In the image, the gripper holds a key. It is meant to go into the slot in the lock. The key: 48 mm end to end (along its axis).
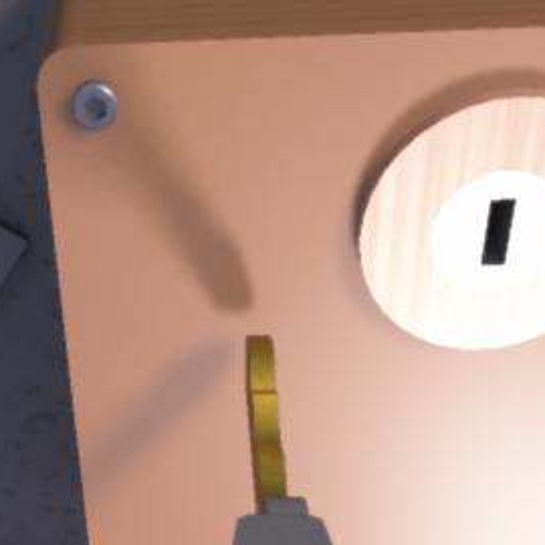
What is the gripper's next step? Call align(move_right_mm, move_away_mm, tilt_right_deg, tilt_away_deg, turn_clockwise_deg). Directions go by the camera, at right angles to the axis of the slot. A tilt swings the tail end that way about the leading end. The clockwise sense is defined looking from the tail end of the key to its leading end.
align(27.0, -4.5, 2, -11, -2)
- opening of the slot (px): [497, 232]
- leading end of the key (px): [257, 342]
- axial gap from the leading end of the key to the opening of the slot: 2 mm
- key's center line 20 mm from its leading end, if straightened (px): [267, 457]
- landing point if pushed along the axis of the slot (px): [256, 334]
